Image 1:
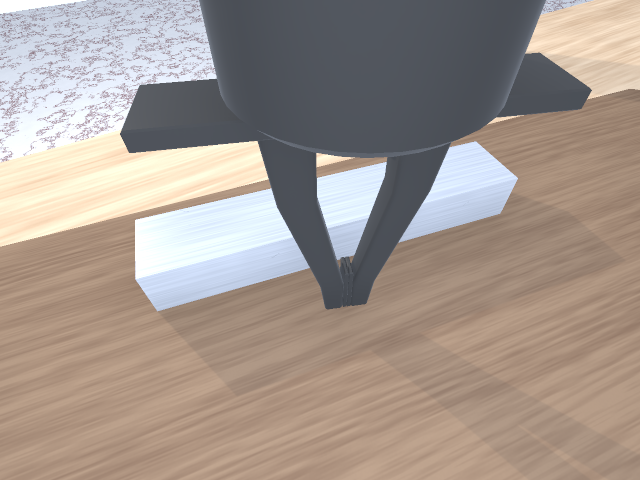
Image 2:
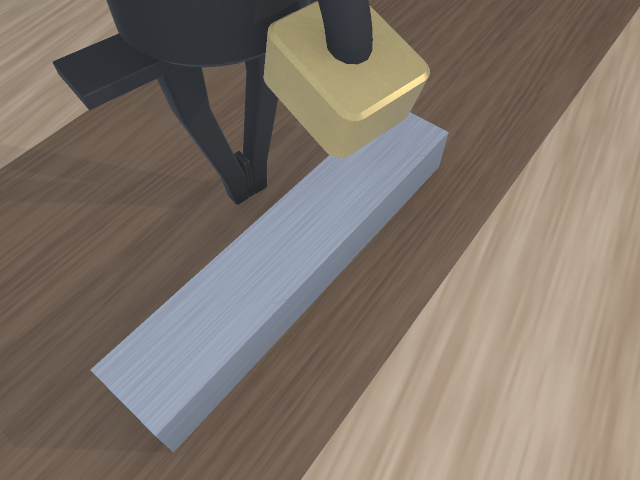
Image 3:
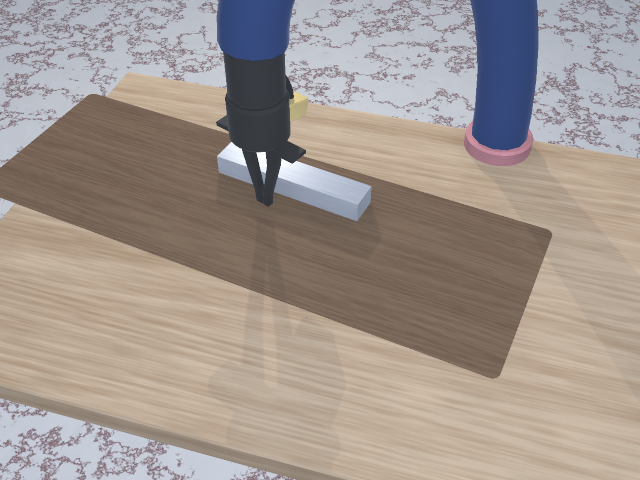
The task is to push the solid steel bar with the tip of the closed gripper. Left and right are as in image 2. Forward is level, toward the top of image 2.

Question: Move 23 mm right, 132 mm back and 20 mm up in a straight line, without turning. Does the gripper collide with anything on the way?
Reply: Yes
